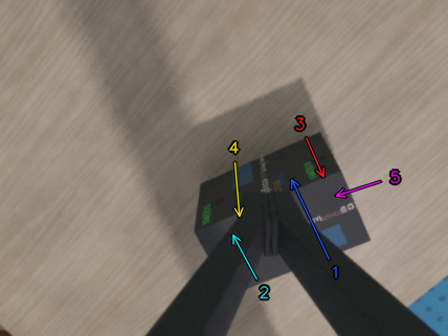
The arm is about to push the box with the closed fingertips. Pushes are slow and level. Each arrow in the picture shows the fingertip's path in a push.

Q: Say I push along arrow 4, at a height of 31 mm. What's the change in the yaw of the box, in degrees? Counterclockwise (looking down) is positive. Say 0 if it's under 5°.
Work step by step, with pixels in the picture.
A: The push goes from (235, 162) to (239, 216).
In the picture, it goes mostly down.
The center of mass is at (277, 209). Projected to the push's height, it's at (276, 204).
The push's line passes left of the center of mass.
Pushing down, left of the center of mass, turns it counterclockwise.
Answer: 31
